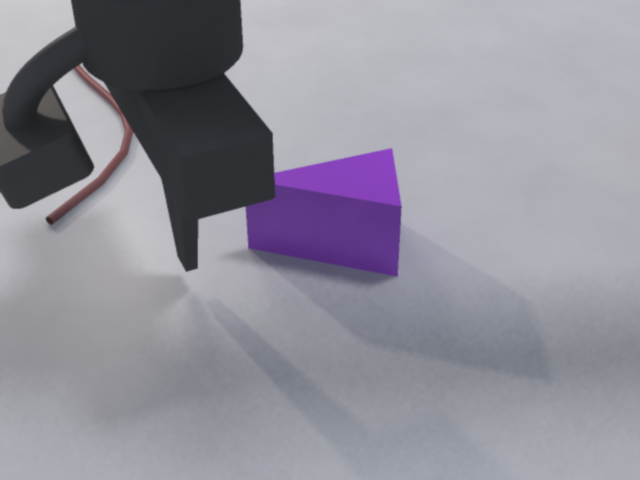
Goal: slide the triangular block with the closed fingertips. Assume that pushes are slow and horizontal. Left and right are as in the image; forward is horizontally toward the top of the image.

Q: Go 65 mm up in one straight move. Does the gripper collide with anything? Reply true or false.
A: false
